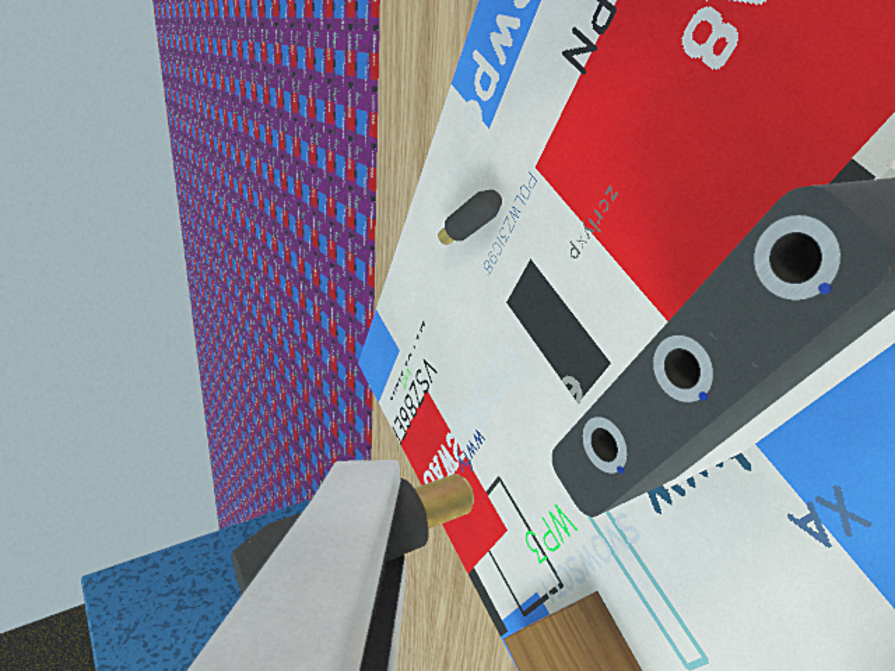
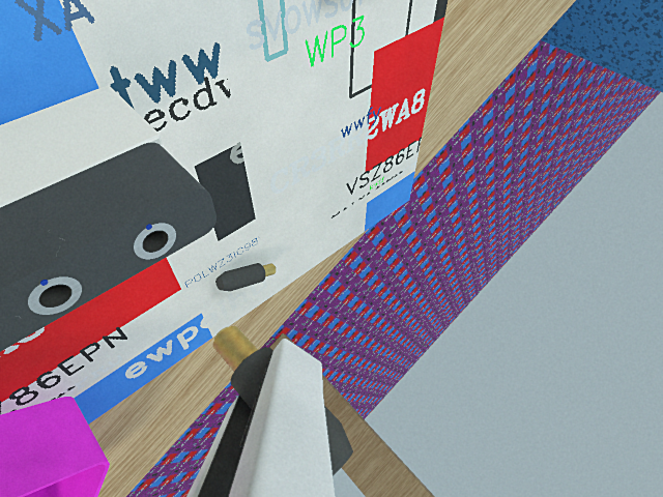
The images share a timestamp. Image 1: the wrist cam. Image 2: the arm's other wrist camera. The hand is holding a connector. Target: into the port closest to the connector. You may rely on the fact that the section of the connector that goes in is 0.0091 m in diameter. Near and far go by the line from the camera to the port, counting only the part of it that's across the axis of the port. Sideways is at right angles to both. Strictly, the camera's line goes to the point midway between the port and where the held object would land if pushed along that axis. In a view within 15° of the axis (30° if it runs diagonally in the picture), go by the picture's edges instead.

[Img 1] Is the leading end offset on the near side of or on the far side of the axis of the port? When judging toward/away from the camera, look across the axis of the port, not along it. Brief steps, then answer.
Img 1: leading end at (465, 491), port at (604, 445)
Img 2: leading end at (223, 334), port at (155, 241)
Let g be the gap along the axis, d the offset away from img 1's camera, and s the offset downward in img 1
s ≈ -1.6 mm
In img 1 it looks 31.8 mm out along the axis: 0.73 g + 0.68 d = 31.8
In img 2 it looks -2.3 mm across the axis (right is positive): 0.89 d + 0.45 s = -2.3
Solving: g = 45.2 mm, d = -1.8 mm
=> near side

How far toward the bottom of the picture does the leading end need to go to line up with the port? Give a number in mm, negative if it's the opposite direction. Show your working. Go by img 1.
Leading end at (465, 491), port at (604, 445)
Gap along the axis ≈ 45.0 mm
Pushed straight in, it lands at (606, 437)
Its miss has a component of 6.2 px toward the top of the picture
Scale that way ≈ 3.91 px/mm
Offset = 6.2 / 3.91 = 1.6 mm
=> 1.6

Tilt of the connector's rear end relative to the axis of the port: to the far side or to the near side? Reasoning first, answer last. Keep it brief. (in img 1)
If it were straight, the connector would be seen about 61° from end-on
It's seen about 63° from end-on
Its rear end leans 63 - 61 = 2° to the far side, so its leading end points to the near side
=> far side
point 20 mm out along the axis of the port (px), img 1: (547, 467)
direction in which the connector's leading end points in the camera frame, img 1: [0.85, -0.20, 0.49]
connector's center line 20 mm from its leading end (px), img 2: (265, 381)
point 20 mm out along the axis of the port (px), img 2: (185, 277)
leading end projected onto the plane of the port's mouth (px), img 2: (150, 246)

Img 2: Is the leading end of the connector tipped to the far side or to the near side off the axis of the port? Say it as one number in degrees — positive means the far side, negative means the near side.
-1
